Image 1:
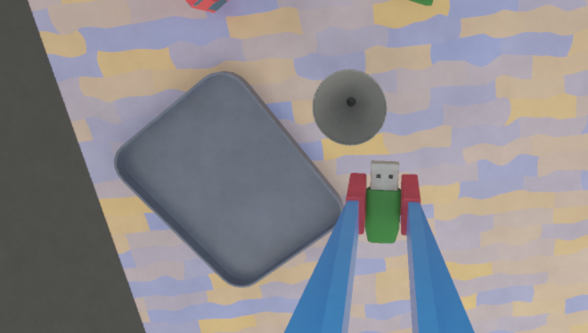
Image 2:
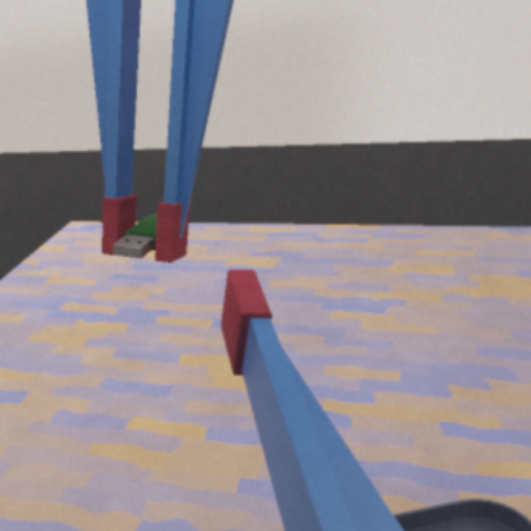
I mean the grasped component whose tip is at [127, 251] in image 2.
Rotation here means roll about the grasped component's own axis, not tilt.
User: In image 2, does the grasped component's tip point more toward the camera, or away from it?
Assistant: Toward
